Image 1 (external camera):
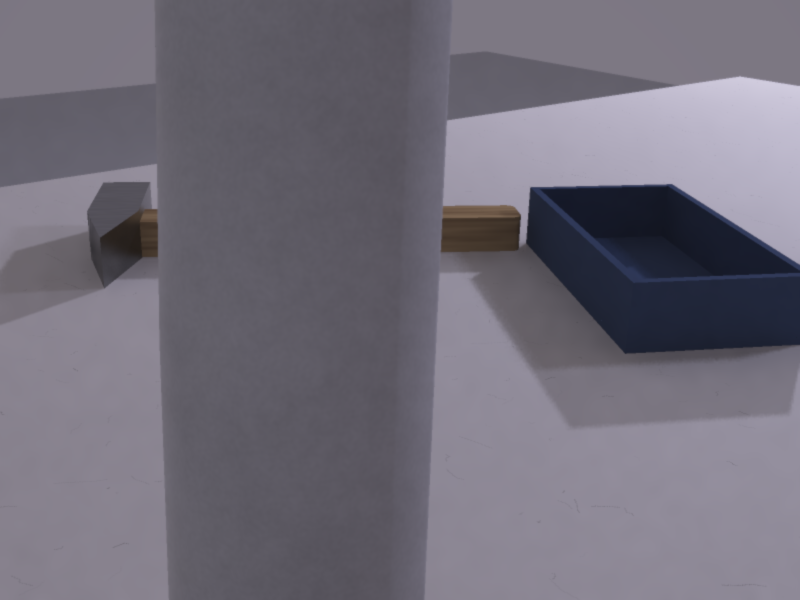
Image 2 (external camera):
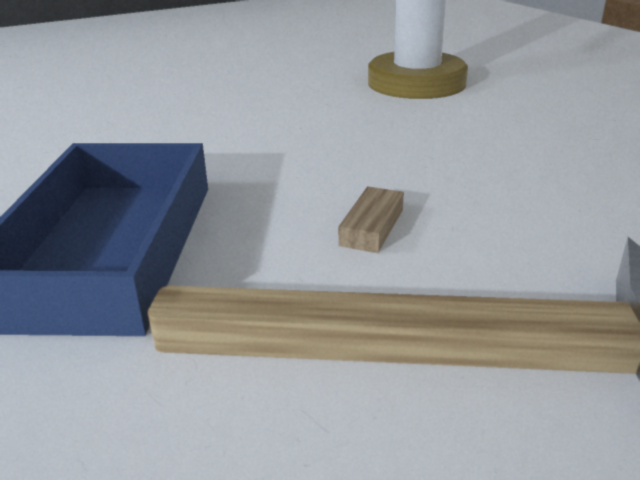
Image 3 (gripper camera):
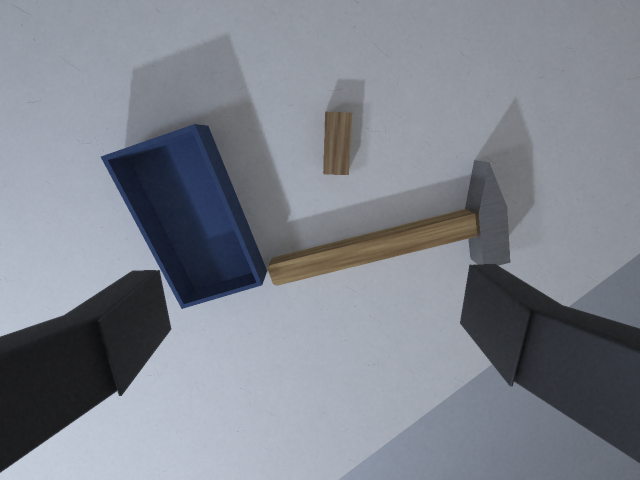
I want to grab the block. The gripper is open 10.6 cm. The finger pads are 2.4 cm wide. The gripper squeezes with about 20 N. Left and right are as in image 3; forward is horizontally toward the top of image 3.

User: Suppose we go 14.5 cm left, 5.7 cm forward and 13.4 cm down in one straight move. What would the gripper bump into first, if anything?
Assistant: Nothing
